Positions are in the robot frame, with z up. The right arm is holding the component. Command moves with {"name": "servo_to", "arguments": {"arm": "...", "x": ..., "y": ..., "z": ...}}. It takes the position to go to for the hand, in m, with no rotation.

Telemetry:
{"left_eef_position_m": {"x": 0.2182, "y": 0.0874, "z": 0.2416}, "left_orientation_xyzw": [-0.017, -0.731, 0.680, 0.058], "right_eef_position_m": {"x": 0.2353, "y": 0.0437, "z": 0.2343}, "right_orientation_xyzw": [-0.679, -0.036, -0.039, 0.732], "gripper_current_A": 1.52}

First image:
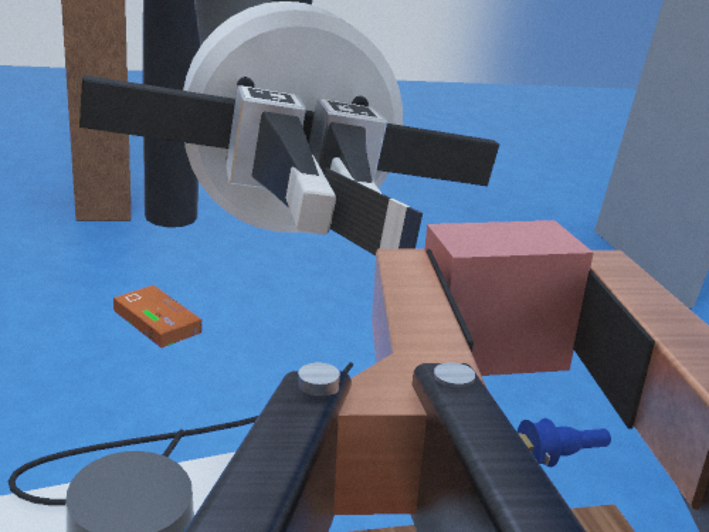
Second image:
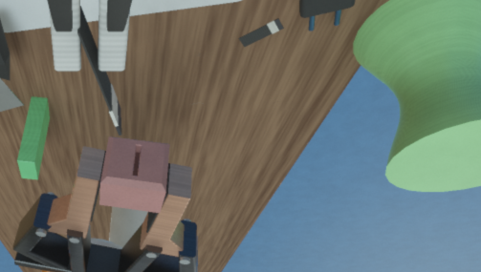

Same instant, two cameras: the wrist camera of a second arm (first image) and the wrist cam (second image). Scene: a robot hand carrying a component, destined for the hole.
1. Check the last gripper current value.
1.52 A

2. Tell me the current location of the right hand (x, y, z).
{"x": 0.2353, "y": 0.0437, "z": 0.2343}
